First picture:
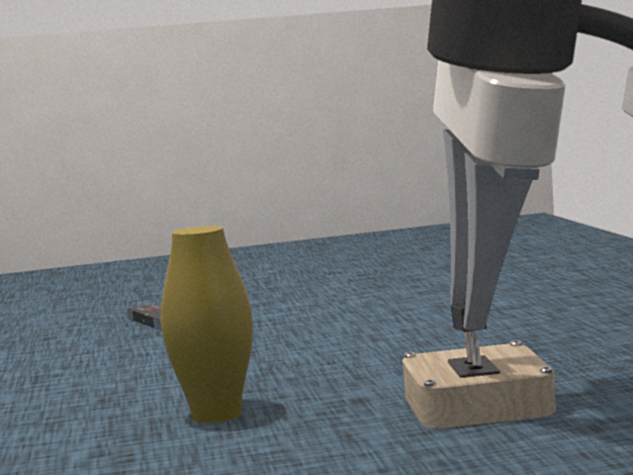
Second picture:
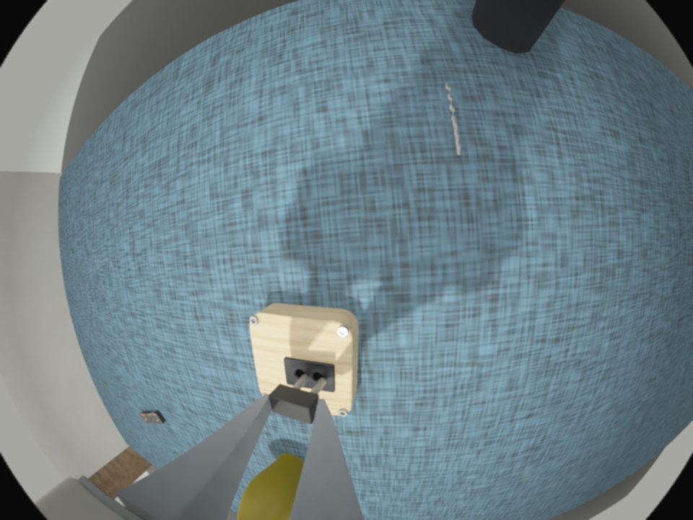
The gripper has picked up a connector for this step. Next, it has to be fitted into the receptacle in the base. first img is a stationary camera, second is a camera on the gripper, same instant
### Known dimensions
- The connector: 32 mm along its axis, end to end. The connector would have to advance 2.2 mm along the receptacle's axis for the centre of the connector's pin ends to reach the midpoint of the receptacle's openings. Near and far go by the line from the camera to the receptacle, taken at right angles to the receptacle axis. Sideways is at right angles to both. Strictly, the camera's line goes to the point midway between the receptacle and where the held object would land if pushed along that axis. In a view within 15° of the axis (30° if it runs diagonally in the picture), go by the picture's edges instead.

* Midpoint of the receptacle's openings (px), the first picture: [473, 364]
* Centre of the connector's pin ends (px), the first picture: [474, 363]
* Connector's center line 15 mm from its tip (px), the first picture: [470, 336]
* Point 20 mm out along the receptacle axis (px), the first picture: [470, 329]
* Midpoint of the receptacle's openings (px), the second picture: [308, 376]
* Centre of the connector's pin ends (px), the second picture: [314, 379]
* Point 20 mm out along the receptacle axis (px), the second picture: [297, 393]
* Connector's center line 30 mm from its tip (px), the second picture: [290, 408]
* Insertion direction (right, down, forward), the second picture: [0.20, -0.13, 0.97]
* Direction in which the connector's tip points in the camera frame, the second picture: [0.32, -0.16, 0.93]
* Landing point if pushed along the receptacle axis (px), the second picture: [315, 377]
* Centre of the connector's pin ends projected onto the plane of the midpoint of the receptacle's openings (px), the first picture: [474, 366]

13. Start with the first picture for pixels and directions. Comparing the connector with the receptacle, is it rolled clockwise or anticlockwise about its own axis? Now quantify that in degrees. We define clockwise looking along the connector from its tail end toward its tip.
Anticlockwise, 1°

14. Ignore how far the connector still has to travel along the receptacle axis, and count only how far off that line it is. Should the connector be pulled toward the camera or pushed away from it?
pushed

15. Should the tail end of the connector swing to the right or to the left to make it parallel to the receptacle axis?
Right

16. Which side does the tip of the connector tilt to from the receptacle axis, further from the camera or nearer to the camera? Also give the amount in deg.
Nearer, 7°

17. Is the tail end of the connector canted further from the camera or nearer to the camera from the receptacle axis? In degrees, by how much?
Further, 7°

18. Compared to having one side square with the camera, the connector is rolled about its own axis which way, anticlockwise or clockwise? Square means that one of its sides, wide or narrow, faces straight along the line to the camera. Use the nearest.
Anticlockwise
